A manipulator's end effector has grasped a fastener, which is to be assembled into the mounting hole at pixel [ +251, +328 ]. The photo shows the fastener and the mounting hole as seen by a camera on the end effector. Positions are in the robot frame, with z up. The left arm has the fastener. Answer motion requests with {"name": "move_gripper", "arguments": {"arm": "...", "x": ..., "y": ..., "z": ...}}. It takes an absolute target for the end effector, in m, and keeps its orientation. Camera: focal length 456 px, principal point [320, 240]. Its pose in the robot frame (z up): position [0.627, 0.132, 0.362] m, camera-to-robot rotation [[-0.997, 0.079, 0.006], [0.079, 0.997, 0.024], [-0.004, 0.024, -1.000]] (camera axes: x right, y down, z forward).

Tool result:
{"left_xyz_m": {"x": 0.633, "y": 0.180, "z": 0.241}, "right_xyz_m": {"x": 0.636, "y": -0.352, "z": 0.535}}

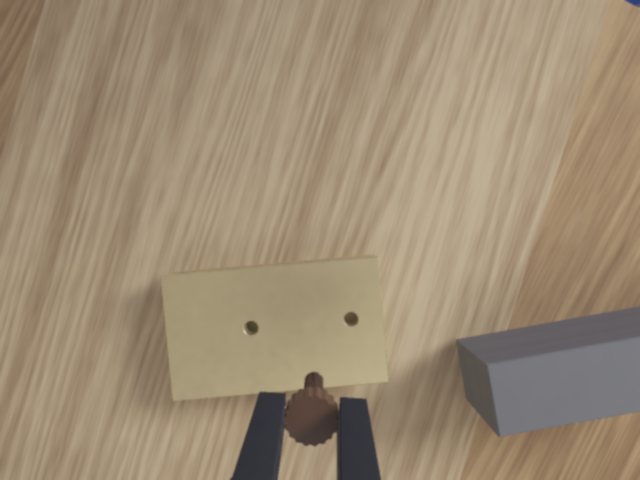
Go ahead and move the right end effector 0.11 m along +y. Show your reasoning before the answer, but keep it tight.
Now at {"x": 0.636, "y": -0.352, "z": 0.535}
Move by {"x": 0.000, "y": 0.110, "z": 0.000}
x: 0.636 + 0.000 = 0.636
y: -0.352 + 0.110 = -0.242
z: 0.535 + 0.000 = 0.535
Answer: {"name": "move_gripper", "arguments": {"arm": "right", "x": 0.636, "y": -0.242, "z": 0.535}}
